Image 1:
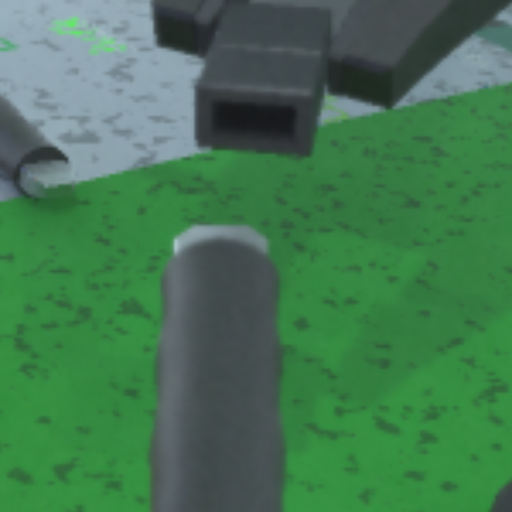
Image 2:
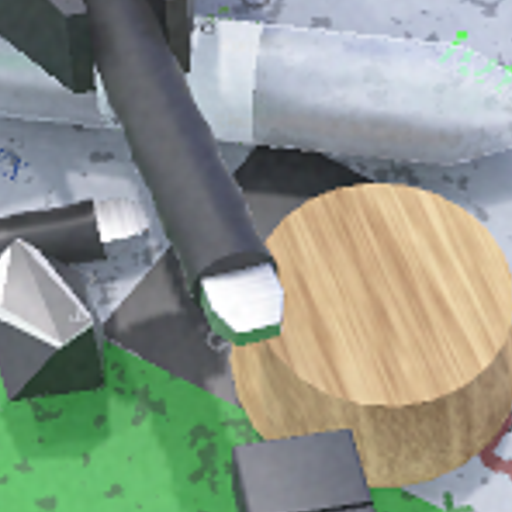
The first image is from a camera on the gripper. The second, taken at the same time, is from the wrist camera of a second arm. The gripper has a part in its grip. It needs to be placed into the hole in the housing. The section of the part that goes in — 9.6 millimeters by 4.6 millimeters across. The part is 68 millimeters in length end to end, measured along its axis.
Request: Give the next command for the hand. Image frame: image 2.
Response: Swing the part's rear end 8 degrees right, pivoting on its tip. Move the part 2.9 mm closer to the camera. Then push it straight in.
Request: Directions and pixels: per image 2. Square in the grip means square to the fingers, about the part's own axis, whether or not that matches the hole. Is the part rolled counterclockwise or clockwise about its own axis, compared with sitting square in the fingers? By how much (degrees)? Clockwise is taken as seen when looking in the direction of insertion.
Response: 0 degrees
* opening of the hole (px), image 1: (253, 121)
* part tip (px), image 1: (221, 236)
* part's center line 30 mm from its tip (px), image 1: (218, 417)
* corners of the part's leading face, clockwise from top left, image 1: (193, 225), (249, 225), (248, 247), (193, 247)
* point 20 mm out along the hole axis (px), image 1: (227, 211)
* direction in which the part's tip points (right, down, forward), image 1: [0.00, -0.60, 0.80]
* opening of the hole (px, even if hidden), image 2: (290, 456)
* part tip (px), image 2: (259, 334)
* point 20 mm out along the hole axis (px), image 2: (255, 322)
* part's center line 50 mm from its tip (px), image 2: (144, 83)
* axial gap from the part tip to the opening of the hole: 20.4 mm
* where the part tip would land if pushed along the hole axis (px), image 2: (293, 468)
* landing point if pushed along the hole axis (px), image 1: (248, 142)
